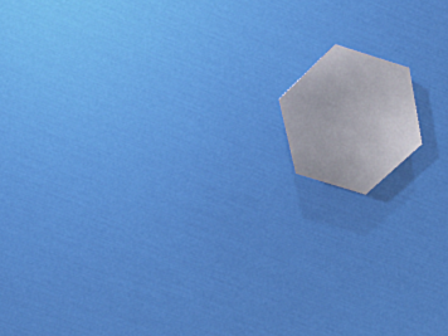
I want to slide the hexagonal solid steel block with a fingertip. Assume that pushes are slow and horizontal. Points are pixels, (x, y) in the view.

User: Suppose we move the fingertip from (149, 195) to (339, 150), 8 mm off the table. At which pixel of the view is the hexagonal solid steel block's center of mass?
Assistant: (347, 120)

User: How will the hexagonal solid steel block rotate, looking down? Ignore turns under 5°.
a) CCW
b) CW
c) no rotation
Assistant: a
